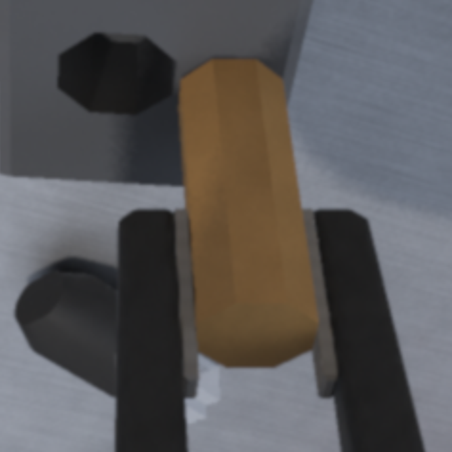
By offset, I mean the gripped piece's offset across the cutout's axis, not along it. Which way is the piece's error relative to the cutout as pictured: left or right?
Right

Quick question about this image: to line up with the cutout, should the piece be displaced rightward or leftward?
It should be displaced leftward.

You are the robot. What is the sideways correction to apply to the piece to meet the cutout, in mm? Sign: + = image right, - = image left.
-13.2 mm

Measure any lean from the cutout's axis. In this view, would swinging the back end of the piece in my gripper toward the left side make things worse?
No

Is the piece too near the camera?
No

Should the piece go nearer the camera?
Yes

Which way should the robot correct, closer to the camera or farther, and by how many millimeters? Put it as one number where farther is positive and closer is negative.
-2.9 mm
